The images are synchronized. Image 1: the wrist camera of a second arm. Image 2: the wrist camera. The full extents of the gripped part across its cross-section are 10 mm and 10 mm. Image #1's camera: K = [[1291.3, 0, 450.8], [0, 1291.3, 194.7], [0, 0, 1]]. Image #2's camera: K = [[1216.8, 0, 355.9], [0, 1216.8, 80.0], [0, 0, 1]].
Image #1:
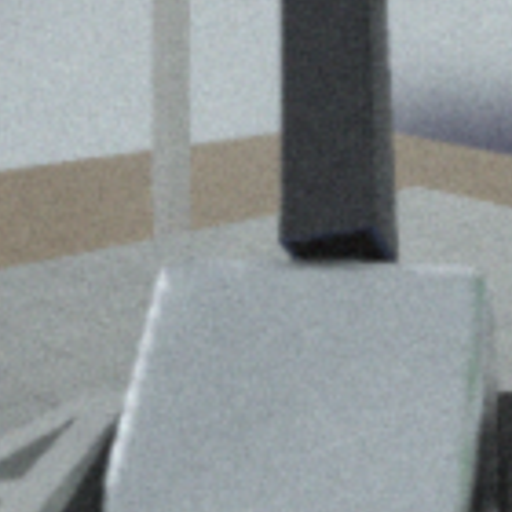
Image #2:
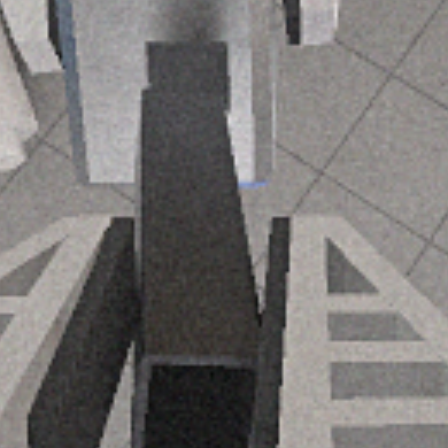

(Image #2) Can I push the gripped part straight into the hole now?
Not yet. Tilt the gripped part's tail end 6° left and 9° away from the camera, pivoting on its tip. Roll it 8° counterclockwise, as seen from its tail end. Then guide it straight in.
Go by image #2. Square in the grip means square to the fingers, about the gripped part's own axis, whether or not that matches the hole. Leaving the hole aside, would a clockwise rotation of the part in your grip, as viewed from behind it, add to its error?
Yes
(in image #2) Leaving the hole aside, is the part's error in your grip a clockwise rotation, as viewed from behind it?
Yes
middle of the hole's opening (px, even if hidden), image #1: [323, 364]
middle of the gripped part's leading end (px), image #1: [340, 254]
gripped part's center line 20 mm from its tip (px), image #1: [337, 91]
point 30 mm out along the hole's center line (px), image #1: [362, 124]
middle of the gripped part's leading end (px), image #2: [179, 128]
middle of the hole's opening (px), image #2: [188, 79]
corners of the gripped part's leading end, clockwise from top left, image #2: [141, 87], [224, 93], [215, 168], [134, 162]
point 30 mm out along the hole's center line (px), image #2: [163, 207]
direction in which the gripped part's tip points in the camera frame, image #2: [-0.16, -0.34, 0.93]
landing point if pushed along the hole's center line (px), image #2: [188, 79]
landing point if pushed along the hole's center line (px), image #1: [322, 364]
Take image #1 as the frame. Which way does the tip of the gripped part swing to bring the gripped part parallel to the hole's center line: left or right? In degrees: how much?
9° left
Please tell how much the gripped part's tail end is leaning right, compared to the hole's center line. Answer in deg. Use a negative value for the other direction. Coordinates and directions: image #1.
-9
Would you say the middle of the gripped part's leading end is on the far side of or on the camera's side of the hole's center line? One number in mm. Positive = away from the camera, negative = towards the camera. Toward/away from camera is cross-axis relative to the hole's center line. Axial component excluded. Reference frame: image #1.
0.1
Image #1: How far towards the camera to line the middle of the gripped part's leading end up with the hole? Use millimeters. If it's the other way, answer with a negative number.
0.1
